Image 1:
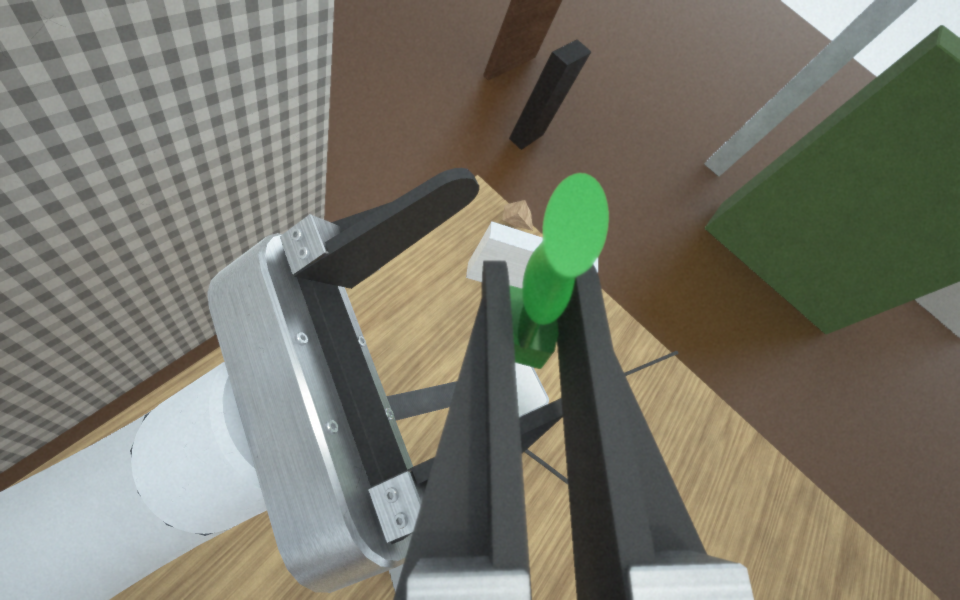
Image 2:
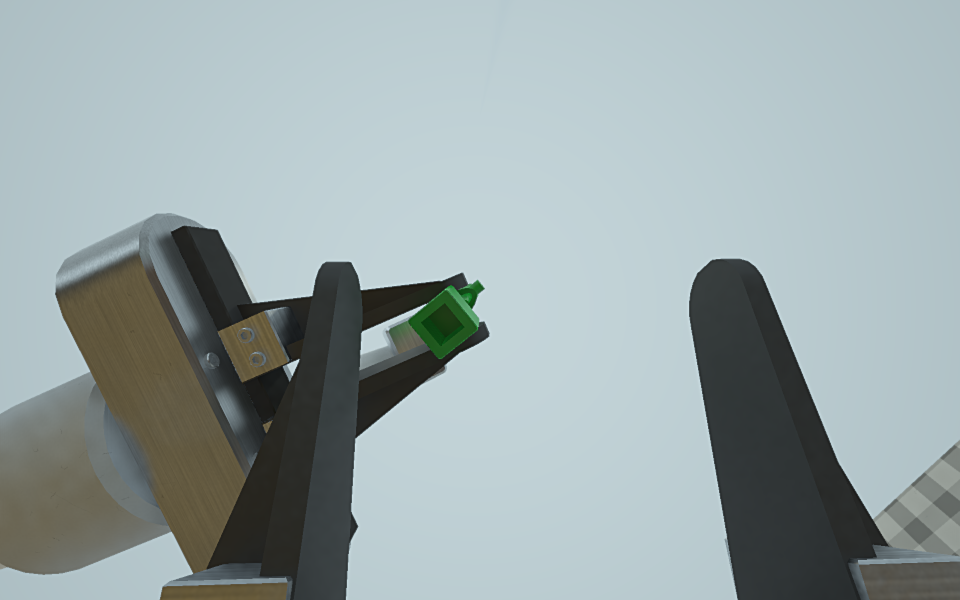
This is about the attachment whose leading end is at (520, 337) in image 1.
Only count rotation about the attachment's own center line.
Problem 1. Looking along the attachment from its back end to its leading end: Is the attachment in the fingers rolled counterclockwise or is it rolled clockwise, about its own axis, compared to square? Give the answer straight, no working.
Clockwise
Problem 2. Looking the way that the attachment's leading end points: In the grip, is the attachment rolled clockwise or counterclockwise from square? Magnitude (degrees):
Clockwise, 16 deg
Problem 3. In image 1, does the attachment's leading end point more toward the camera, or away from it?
Away
